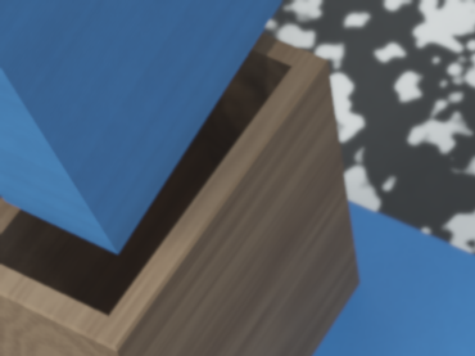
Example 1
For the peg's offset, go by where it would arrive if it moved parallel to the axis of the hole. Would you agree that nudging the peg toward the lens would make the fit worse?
No
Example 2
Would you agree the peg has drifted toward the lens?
No
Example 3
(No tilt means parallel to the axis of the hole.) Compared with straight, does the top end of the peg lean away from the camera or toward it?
toward
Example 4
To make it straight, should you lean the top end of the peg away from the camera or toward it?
away
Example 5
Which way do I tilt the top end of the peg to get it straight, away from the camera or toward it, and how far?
Away from the camera, 5 degrees
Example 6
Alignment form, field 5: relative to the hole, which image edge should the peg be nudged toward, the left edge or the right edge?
Left edge
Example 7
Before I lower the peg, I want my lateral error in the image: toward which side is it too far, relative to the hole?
The right.
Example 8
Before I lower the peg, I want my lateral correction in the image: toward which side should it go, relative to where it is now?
The left.
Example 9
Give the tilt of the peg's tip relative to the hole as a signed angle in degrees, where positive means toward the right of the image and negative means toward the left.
+5°
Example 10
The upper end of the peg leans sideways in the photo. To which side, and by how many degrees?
Left, 5°
